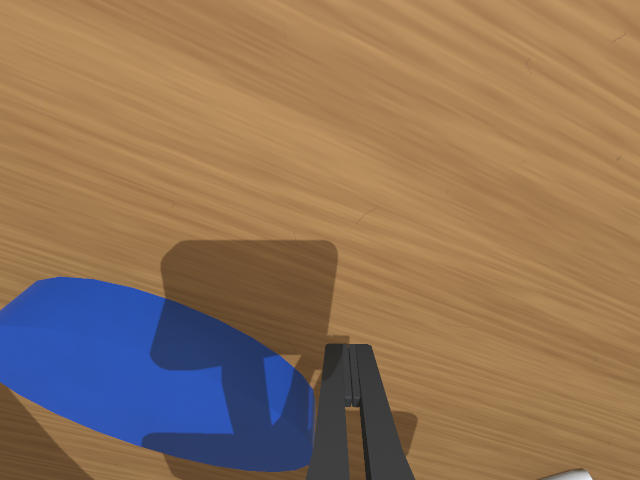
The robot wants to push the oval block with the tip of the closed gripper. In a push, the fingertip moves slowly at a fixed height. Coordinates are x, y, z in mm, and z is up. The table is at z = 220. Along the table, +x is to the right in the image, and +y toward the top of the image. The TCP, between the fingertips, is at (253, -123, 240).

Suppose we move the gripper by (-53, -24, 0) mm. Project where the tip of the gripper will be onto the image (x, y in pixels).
(207, 390)

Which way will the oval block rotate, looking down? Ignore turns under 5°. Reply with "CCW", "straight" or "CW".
straight

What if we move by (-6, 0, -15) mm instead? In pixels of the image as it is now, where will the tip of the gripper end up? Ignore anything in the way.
(329, 316)
